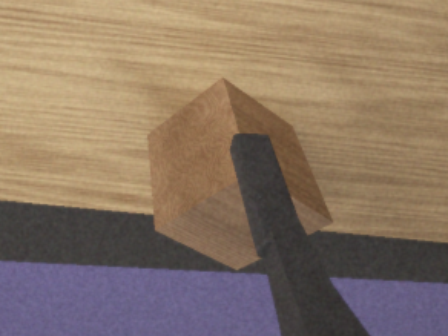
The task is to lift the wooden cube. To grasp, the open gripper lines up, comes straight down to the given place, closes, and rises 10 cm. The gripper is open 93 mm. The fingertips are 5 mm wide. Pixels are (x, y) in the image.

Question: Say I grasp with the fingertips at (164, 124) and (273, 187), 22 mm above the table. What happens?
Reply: It's held firmly, and lifts cleanly.
